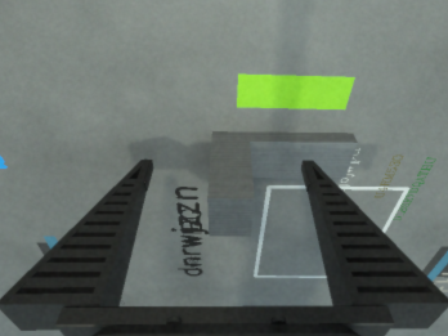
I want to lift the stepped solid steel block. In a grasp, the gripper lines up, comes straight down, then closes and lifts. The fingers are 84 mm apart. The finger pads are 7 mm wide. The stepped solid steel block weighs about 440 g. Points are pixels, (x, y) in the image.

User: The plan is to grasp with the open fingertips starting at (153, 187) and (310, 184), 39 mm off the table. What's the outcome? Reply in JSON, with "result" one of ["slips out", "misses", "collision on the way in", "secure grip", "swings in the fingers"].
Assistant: {"result": "secure grip"}
